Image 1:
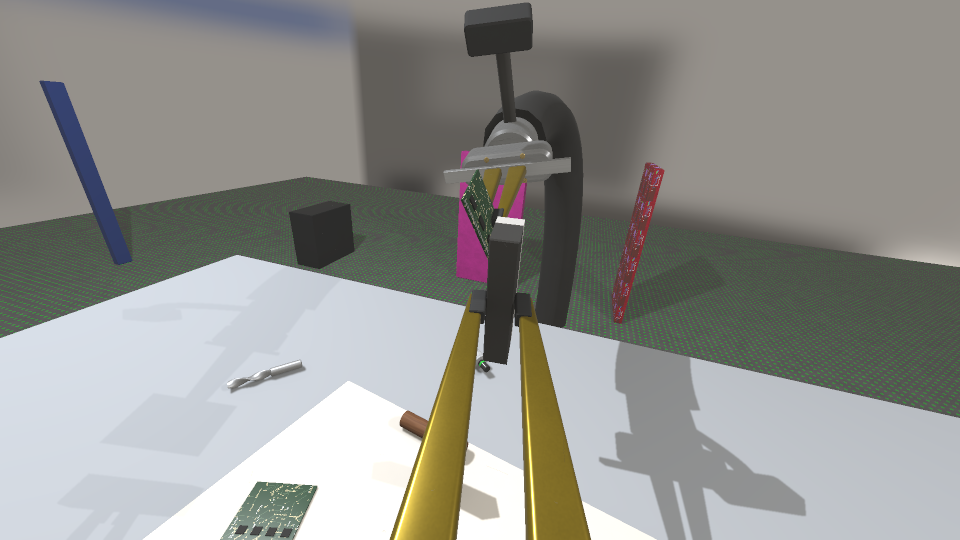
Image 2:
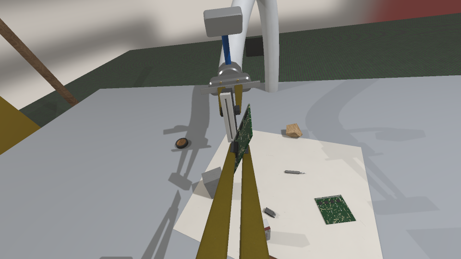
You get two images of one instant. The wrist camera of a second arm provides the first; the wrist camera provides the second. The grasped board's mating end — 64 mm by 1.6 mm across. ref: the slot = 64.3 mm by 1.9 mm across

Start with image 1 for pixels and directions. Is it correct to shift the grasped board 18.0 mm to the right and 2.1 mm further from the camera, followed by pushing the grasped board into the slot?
Not yet. Tilt the grasped board's tail end 3° to the right, pivoting on its leading end. Twist it 25° anticlockwise, as seen from its tail end. Then make that move, and slide it straight in.

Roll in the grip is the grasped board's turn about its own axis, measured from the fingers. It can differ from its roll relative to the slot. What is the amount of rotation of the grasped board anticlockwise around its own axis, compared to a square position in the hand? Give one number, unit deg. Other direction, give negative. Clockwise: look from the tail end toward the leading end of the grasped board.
-14
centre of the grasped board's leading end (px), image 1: (483, 247)
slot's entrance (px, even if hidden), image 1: (505, 282)
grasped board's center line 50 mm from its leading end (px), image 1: (492, 214)
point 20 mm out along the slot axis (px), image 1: (510, 263)
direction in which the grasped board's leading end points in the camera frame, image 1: [-0.14, 0.54, -0.83]
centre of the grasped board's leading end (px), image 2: (239, 126)
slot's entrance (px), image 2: (228, 120)
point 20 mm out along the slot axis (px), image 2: (227, 129)
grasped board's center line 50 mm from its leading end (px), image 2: (239, 155)
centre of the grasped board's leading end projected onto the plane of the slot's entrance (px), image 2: (241, 116)
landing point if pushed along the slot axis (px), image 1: (474, 269)
